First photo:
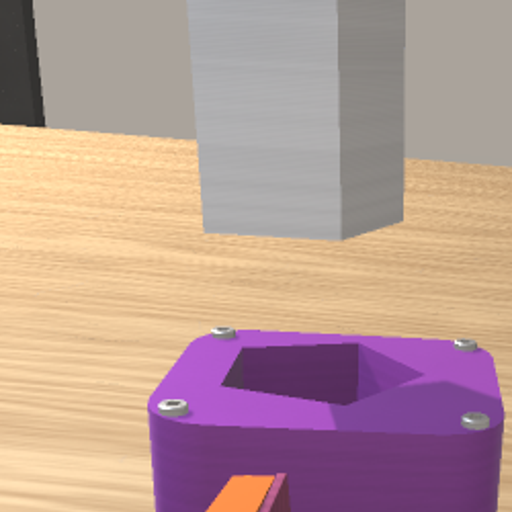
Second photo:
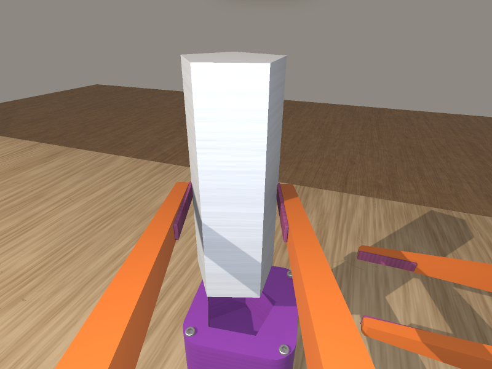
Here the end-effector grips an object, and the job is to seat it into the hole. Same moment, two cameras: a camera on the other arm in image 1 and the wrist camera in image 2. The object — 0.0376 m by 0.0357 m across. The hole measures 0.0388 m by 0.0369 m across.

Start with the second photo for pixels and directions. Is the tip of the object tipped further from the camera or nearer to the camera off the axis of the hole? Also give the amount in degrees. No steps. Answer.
Further, 1°
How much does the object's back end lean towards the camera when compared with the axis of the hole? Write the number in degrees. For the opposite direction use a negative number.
1
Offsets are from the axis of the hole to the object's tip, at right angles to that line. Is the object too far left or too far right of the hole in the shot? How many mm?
Left, 2 mm
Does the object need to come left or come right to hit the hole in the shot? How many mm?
Right, 2 mm
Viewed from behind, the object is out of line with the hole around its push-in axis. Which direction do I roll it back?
Clockwise
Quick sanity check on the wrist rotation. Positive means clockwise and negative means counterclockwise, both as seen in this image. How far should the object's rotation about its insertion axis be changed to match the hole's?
11°
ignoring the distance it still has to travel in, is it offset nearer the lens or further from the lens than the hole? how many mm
nearer the lens, 4 mm
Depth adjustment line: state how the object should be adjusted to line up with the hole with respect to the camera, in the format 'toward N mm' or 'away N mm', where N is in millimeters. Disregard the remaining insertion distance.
away 4 mm
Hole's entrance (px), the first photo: x=319, y=369
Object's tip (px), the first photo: x=295, y=221
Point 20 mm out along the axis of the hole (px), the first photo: x=319, y=265
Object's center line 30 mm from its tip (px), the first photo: x=289, y=40
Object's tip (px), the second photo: x=234, y=270
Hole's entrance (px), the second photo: x=238, y=304
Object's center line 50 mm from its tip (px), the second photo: x=234, y=179
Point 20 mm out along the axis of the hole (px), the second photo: x=239, y=276
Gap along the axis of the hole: 28 mm
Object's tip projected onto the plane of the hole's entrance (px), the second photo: x=234, y=310
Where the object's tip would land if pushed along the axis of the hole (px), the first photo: x=297, y=366
